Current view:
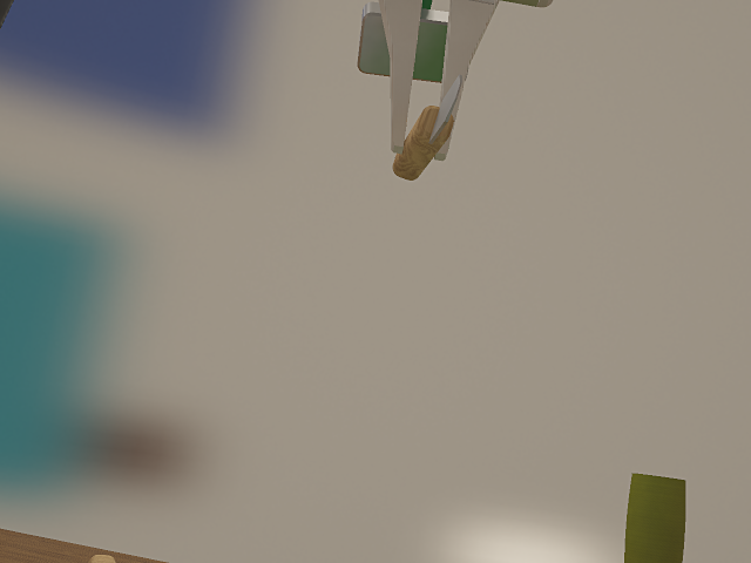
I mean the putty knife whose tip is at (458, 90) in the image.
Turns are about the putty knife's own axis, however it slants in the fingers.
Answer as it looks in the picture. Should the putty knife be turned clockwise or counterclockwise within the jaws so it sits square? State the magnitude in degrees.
counterclockwise, 9°

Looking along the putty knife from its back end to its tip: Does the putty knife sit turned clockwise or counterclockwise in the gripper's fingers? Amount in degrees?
counterclockwise, 9°
